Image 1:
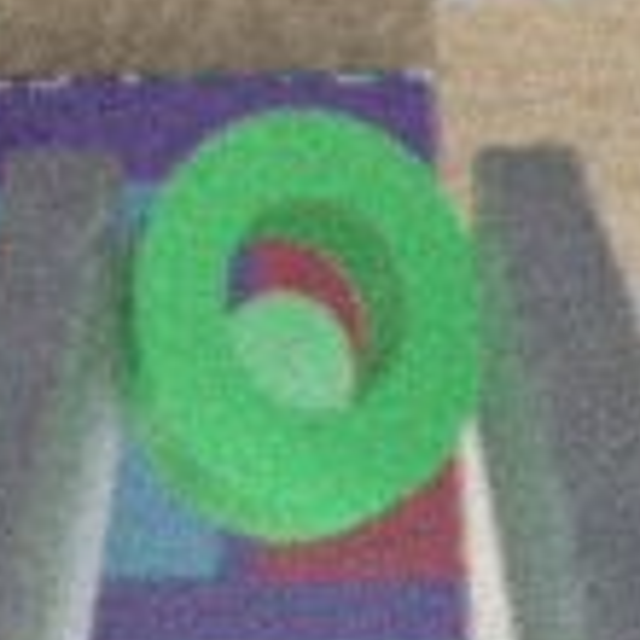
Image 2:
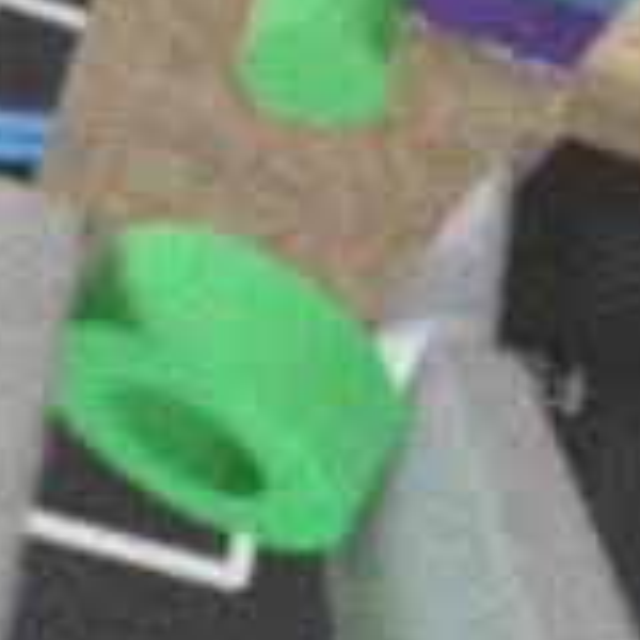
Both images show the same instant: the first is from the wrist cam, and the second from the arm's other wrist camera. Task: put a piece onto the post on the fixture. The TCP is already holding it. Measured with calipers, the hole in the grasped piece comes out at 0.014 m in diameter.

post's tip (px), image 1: (280, 372)
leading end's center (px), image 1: (278, 333)
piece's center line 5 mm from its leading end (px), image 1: (296, 316)
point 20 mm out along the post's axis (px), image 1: (278, 342)
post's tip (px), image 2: (312, 74)
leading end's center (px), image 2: (250, 341)
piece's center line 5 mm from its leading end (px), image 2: (218, 391)
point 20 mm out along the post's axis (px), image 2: (268, 265)
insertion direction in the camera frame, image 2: [0.21, -0.84, 0.50]
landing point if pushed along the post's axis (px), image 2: (313, 72)
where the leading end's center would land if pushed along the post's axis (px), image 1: (281, 375)

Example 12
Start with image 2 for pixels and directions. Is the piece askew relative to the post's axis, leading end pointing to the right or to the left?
right

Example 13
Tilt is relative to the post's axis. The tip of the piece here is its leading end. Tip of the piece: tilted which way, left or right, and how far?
17° to the right

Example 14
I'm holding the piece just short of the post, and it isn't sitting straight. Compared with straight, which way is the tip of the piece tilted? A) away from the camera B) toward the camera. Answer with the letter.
B

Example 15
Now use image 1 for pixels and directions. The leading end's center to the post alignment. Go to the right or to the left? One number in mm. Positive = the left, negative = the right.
0
